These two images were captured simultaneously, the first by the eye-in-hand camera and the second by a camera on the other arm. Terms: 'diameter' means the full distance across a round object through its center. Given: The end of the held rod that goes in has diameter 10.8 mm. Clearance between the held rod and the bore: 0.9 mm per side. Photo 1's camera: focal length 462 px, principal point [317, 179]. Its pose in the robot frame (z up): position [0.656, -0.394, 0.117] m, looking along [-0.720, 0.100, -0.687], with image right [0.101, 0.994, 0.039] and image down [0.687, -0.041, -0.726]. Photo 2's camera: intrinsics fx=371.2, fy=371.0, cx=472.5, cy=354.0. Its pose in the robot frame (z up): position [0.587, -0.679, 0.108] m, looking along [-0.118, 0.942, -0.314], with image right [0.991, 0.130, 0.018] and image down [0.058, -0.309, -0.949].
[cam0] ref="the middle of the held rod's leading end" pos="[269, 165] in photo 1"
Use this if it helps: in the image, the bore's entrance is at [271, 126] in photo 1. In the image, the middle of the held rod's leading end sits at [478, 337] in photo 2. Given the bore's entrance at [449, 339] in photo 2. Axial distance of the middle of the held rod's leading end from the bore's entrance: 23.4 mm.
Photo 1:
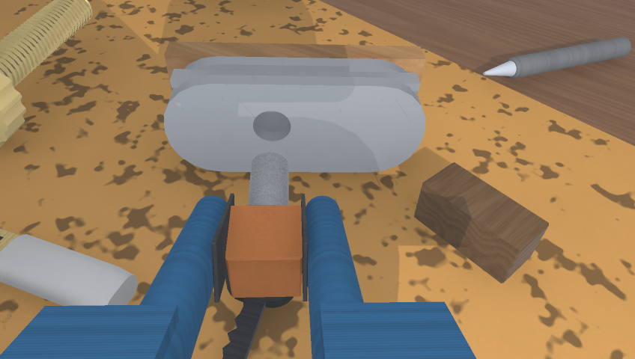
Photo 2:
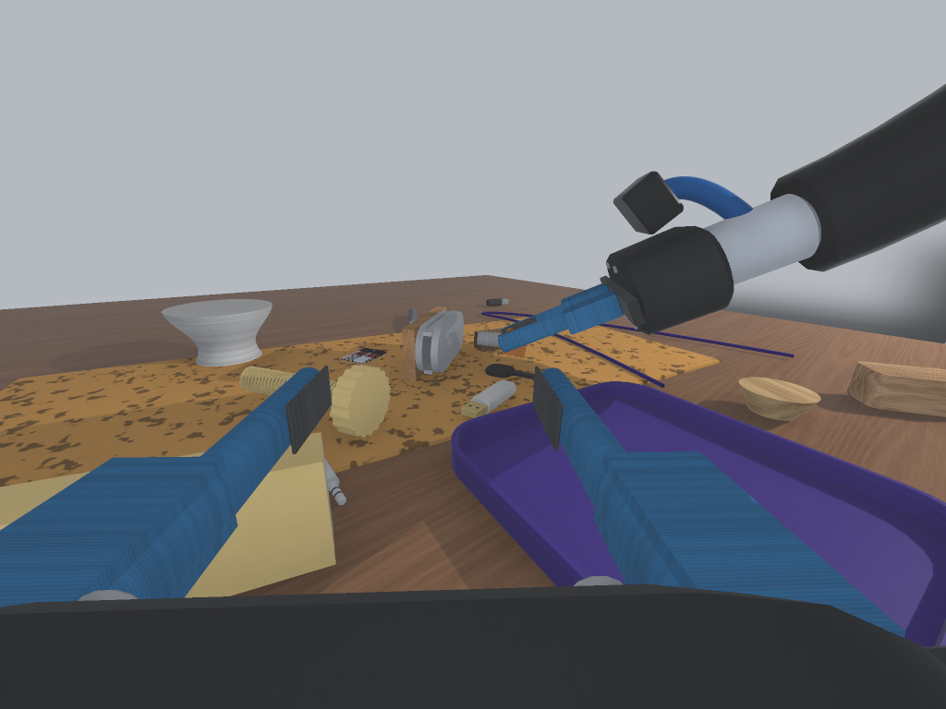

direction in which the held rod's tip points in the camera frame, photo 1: [-0.04, -0.72, 0.69]
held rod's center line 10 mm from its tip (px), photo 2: [490, 339]
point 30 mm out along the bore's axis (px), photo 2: [486, 342]
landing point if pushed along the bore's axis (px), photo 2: [449, 335]
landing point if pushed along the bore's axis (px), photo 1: [272, 118]
